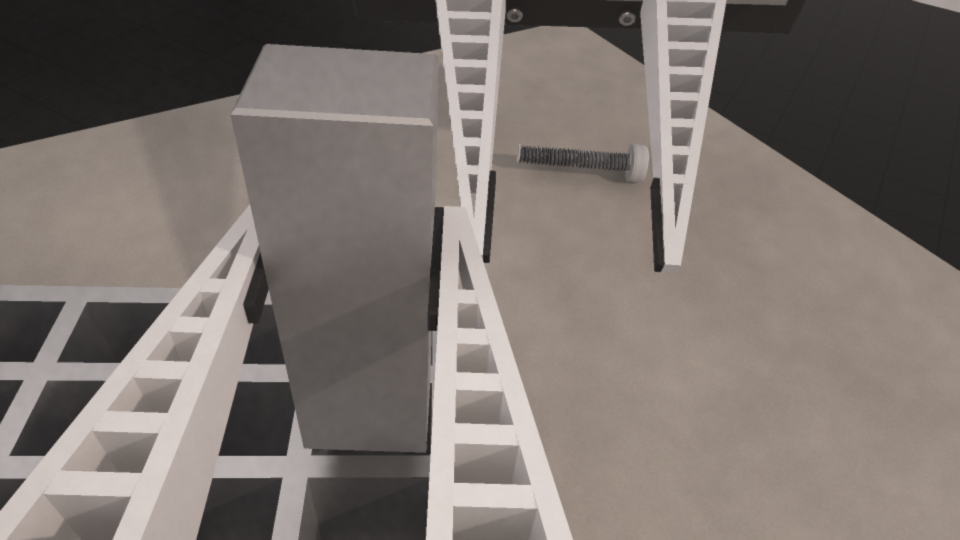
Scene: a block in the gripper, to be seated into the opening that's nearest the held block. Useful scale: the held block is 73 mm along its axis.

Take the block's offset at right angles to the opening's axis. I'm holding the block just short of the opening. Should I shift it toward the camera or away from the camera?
I should shift it away from the camera.

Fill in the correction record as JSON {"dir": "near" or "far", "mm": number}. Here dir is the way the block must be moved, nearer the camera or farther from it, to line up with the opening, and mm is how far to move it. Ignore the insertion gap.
{"dir": "far", "mm": 4.8}

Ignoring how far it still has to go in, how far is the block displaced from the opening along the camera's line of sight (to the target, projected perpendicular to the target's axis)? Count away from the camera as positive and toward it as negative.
-4.8 mm

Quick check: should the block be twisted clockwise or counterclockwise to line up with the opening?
counterclockwise

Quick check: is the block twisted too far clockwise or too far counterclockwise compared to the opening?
clockwise

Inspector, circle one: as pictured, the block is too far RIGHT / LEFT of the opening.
Left

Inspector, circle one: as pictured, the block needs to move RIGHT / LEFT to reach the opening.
Right

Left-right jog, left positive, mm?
-0.8 mm
